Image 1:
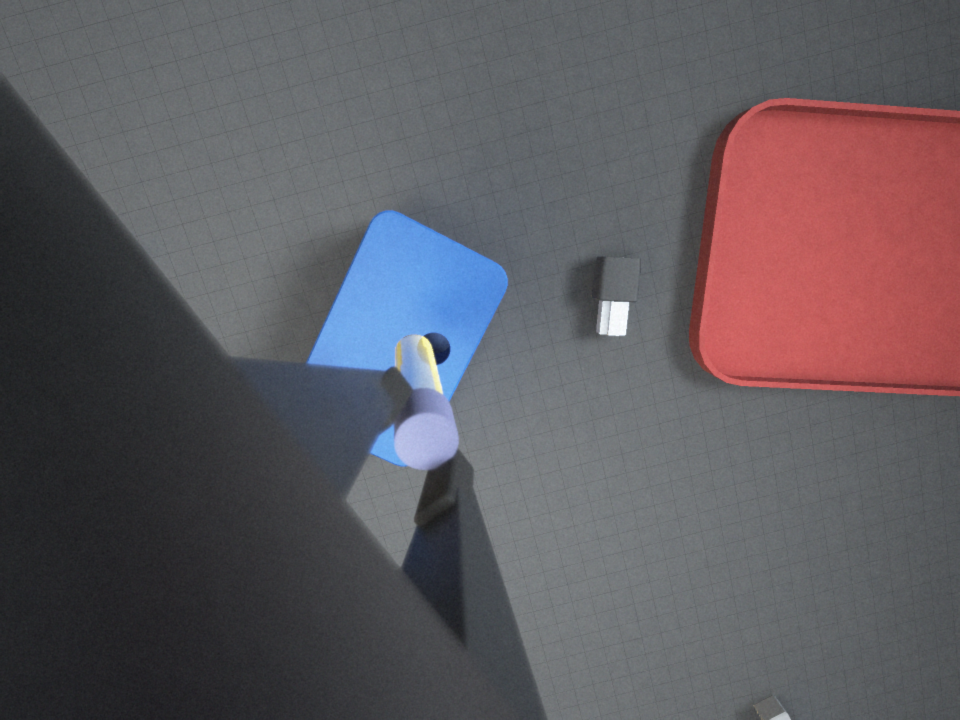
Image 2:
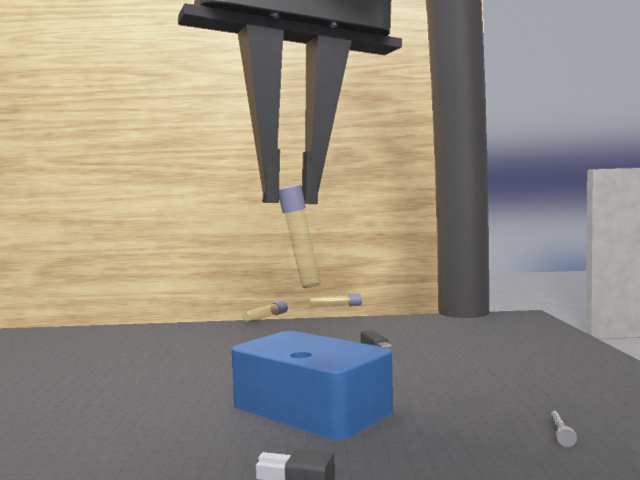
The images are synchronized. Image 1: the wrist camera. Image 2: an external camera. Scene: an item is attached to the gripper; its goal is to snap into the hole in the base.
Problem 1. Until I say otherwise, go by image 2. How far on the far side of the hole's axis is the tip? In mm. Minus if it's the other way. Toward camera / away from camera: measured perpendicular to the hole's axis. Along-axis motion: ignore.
2.5

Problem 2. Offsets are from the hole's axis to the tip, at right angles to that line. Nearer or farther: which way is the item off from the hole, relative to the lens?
Farther

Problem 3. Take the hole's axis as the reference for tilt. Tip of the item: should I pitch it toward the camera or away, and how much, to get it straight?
Toward, 4°

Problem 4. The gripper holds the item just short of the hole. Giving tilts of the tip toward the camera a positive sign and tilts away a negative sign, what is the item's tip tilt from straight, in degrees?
-4°

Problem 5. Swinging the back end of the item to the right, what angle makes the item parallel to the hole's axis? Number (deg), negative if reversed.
11

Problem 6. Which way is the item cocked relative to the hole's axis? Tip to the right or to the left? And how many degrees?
11° right
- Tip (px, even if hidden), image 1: (413,351)
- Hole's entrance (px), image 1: (433,349)
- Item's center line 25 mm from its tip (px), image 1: (418,381)
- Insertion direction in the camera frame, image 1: [-0.04, -0.21, 0.98]
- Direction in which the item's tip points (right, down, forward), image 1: [-0.16, -0.36, 0.92]
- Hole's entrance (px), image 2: (300,355)
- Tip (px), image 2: (311,285)
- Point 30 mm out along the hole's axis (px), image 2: (299,305)
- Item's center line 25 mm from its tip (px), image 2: (302,244)
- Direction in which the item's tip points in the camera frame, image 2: [0.22, 0.96, 0.16]
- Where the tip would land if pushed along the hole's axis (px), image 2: (313,353)
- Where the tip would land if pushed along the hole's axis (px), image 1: (421,331)
